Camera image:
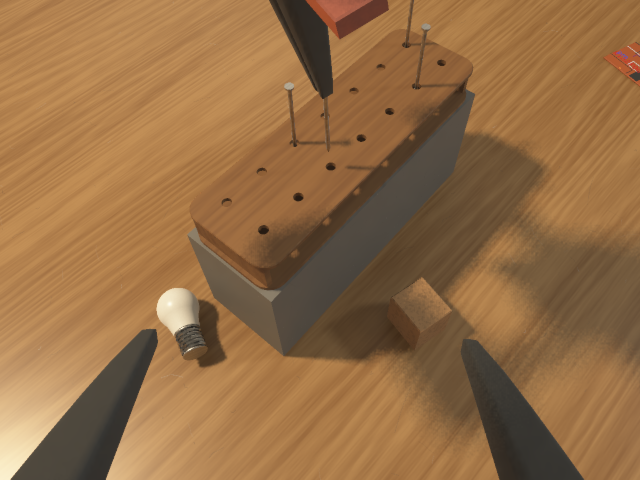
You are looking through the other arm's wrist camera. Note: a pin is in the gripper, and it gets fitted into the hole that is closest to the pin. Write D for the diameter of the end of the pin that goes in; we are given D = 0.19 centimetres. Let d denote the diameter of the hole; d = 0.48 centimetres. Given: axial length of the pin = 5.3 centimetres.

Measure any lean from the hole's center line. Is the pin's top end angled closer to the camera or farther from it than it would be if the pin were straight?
It's angled closer to the camera.
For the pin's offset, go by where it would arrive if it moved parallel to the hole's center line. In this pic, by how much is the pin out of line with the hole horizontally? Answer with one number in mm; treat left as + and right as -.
+1.0 mm
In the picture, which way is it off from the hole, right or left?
left
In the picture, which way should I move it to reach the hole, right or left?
right
